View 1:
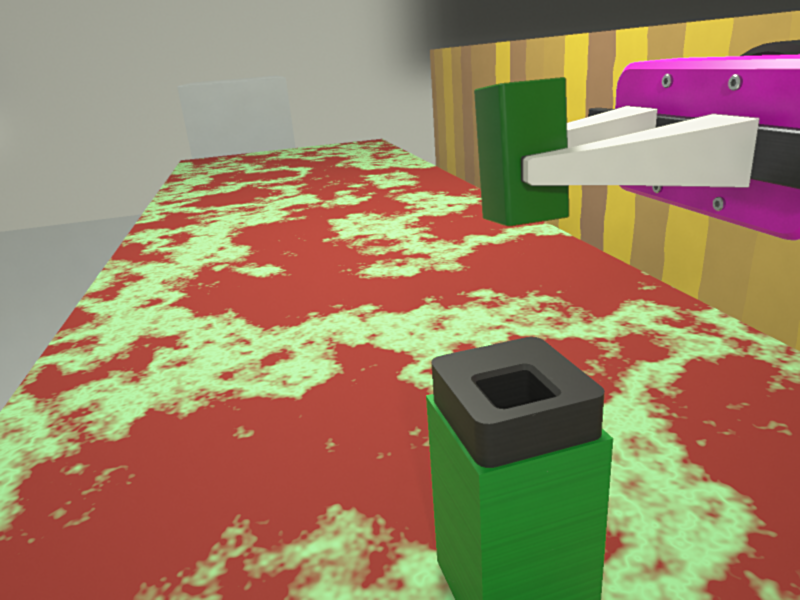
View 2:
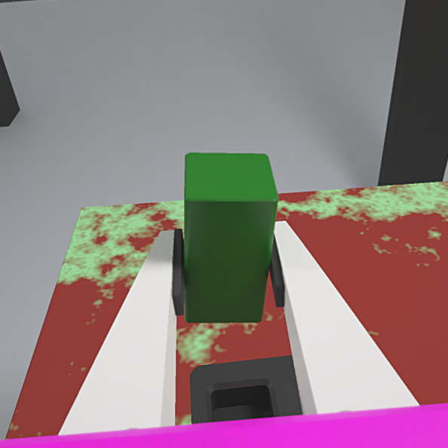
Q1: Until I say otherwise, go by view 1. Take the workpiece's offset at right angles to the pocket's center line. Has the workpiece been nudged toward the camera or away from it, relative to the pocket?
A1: Toward it
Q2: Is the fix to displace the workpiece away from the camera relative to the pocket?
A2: Yes
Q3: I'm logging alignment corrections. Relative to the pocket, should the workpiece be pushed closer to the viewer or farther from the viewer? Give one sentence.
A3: It should be pushed farther from the viewer.
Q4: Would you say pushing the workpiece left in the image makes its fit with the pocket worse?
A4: No
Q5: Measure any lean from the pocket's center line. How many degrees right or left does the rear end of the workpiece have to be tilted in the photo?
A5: 3° right.
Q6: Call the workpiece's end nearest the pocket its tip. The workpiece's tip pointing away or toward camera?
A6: toward
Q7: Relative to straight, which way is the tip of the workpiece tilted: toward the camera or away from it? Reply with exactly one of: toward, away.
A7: toward
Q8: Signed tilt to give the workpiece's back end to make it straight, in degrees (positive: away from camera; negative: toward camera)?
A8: -6°
